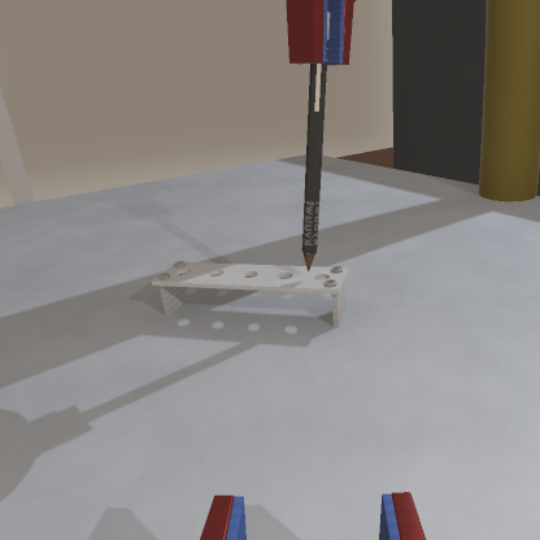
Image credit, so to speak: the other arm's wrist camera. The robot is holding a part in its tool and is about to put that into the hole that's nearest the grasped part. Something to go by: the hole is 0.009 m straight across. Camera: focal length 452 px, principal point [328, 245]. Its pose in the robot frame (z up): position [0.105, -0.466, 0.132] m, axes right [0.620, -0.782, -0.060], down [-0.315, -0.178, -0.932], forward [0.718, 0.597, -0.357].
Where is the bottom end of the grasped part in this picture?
[308, 270]

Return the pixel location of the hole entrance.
[321, 277]

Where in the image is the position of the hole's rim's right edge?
[329, 276]

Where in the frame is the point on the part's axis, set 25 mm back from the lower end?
[310, 227]

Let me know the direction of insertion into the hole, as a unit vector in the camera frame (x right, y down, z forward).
[0.06, 0.93, 0.36]

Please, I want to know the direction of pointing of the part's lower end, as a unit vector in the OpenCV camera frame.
[-0.06, 0.94, 0.33]

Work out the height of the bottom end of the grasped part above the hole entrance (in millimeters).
5.3

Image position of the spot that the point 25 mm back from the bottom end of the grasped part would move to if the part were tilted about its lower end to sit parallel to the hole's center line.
[304, 228]

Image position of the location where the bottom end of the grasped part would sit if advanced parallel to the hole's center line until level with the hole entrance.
[309, 279]

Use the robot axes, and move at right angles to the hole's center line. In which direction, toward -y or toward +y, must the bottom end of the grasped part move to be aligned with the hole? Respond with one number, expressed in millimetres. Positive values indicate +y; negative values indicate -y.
-4.4

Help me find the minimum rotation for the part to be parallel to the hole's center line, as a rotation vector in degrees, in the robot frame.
[-4, -6, 0]

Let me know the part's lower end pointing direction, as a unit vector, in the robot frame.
[-0.10, 0.07, -0.99]

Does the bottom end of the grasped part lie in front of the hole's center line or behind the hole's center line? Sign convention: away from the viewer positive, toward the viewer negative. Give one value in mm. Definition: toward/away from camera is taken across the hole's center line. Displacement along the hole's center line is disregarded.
-1.3

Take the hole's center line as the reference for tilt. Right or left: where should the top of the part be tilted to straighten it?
left

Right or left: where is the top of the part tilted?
right

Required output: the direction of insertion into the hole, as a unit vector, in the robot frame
[0.00, 0.00, -1.00]

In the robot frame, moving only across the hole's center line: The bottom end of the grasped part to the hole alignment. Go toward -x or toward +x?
+x

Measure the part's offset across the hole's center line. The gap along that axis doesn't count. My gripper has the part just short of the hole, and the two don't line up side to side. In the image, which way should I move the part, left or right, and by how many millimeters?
Right, 7.1 mm

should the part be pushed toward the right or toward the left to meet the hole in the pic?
toward the right

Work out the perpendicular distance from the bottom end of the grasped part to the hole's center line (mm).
7.2
